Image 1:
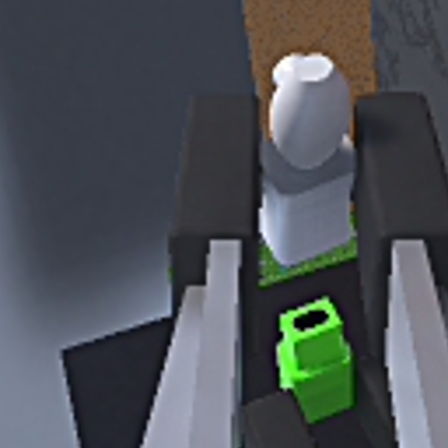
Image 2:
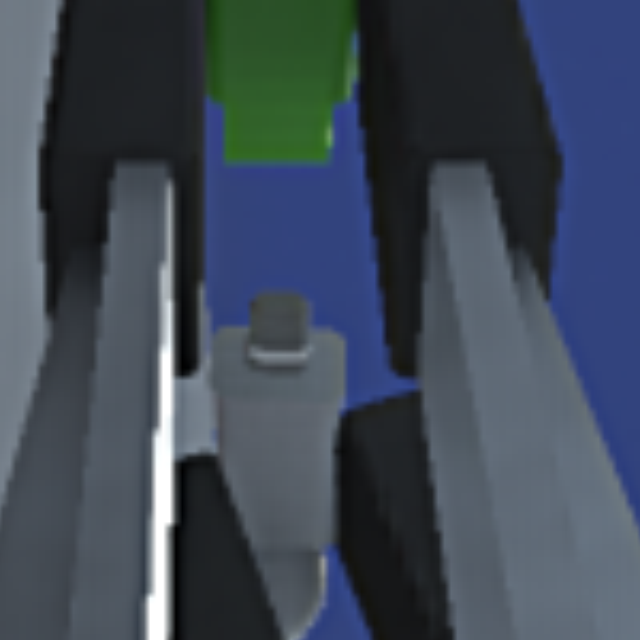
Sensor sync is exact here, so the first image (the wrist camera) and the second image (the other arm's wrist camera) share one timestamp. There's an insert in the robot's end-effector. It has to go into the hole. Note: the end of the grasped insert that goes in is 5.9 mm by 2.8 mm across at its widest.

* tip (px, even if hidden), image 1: (303, 252)
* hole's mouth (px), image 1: (310, 319)
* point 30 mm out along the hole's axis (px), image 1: (297, 202)
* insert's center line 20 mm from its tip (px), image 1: (306, 186)
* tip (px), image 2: (279, 299)
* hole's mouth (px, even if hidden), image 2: (275, 137)
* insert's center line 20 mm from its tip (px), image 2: (275, 452)
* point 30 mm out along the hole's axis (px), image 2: (269, 333)
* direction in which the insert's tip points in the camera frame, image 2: [-0.01, -0.86, -0.52]
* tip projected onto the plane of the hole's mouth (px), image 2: (284, 158)
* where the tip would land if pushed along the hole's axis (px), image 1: (312, 331)

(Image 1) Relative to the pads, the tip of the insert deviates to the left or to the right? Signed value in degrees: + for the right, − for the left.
0

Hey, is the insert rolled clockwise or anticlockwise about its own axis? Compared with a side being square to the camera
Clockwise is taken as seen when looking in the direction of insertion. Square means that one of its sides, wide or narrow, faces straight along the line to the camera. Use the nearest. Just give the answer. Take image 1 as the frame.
anticlockwise

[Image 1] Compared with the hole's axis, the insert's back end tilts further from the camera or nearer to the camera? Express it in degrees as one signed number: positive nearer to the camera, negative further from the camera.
13

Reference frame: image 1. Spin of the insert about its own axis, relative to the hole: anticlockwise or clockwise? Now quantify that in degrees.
Can't tell exactly from this view: probably between 21° clockwise and 7° anticlockwise. I'd look again from closer, or from another side.

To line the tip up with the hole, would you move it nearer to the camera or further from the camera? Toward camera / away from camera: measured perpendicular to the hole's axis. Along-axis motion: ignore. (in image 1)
further

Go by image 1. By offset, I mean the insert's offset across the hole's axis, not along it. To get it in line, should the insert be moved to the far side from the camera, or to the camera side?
To the far side from the camera, 3 mm.

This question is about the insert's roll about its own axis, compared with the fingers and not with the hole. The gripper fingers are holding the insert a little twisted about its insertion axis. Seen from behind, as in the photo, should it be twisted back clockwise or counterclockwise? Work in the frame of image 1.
Clockwise

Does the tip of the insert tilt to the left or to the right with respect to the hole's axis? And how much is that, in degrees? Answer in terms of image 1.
4° left
